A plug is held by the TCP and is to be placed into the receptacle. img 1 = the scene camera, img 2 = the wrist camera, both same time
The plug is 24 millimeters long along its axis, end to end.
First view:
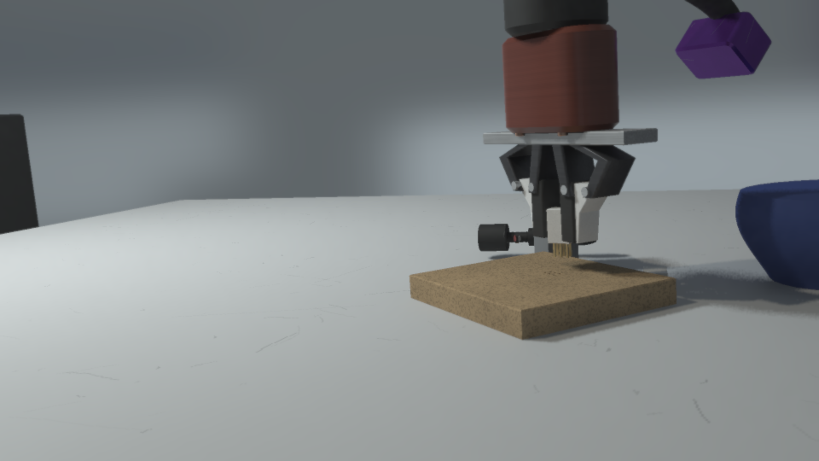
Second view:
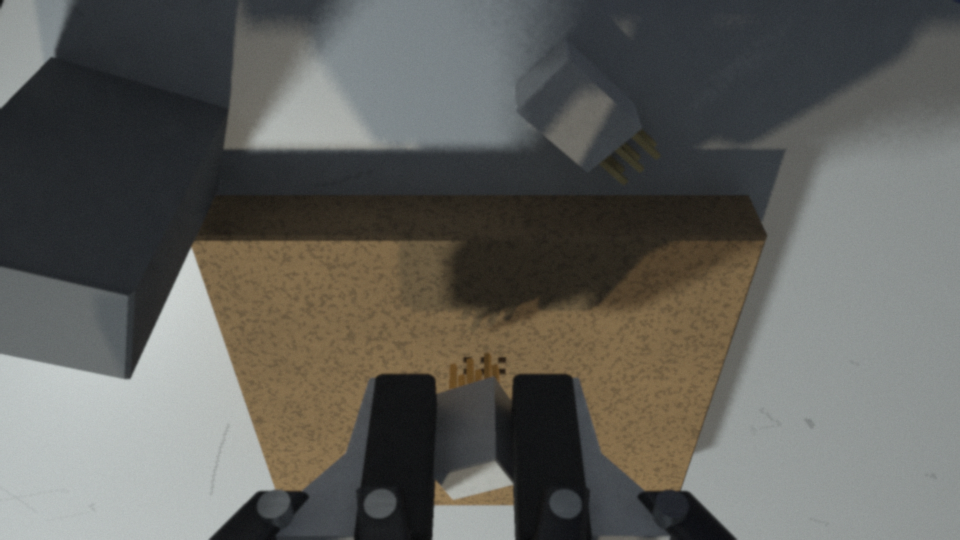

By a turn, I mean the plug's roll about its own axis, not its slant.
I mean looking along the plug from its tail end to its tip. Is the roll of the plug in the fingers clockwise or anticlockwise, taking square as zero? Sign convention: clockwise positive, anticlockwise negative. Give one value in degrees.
-25.2
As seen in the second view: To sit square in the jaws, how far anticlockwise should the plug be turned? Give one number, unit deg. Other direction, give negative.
-25.2
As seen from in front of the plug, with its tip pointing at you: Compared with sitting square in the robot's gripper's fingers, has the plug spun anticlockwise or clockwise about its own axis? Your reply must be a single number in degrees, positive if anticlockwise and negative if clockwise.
-25.2
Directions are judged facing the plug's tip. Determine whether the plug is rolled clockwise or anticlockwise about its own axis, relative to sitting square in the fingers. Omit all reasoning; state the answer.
Clockwise
